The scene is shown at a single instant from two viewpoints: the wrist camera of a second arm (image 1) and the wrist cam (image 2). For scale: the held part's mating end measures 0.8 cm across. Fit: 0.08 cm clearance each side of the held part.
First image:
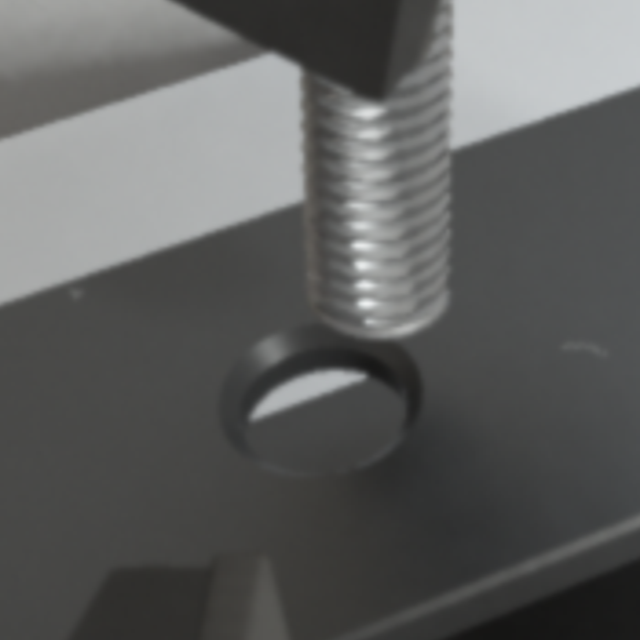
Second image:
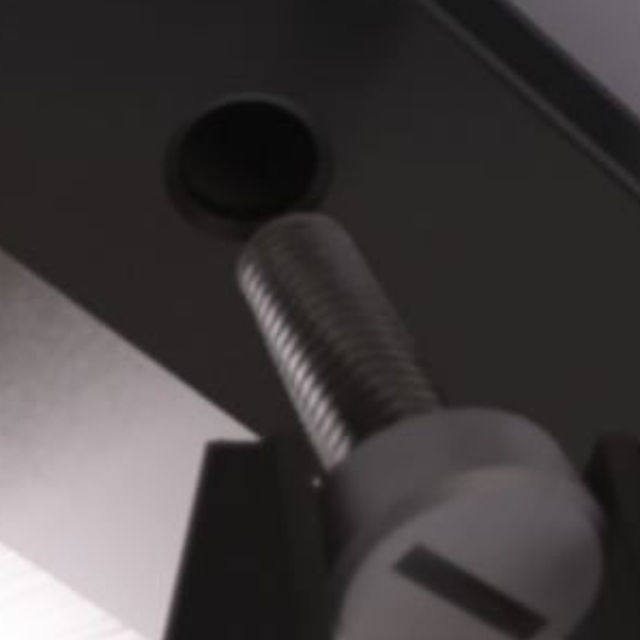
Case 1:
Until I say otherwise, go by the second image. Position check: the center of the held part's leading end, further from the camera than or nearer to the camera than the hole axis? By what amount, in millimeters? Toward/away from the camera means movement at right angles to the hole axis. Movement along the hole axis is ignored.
Further, 3.4 mm
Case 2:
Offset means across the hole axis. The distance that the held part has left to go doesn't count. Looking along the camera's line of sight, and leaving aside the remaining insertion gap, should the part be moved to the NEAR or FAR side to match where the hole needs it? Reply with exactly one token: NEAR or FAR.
NEAR
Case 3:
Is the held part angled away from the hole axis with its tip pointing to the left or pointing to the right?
Left
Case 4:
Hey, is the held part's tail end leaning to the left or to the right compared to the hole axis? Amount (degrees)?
Right, 12°
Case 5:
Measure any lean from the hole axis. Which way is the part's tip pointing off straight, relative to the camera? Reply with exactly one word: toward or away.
toward
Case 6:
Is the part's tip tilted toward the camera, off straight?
Yes.
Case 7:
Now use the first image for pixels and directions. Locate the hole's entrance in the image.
[321, 397]
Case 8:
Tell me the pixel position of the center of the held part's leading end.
[377, 299]
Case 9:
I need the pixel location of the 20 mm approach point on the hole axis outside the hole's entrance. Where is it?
[270, 147]
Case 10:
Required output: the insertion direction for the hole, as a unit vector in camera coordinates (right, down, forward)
[-0.02, 0.65, 0.76]
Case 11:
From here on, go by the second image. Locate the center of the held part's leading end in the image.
[293, 261]
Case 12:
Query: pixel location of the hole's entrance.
[248, 169]
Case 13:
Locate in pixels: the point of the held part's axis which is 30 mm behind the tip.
[459, 571]
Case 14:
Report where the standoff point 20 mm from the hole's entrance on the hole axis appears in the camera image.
[264, 337]
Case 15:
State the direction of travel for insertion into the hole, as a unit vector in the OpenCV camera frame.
[0.06, -0.56, 0.83]
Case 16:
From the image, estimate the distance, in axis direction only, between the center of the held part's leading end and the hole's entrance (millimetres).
6.9 mm
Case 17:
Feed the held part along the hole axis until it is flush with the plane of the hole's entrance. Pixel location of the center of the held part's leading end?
[286, 208]
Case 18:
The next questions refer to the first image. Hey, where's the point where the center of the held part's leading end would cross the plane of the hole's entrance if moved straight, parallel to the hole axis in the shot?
[390, 378]
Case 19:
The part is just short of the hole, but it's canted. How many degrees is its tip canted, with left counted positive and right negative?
+7°
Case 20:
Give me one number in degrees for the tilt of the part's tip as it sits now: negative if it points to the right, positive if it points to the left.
+7°
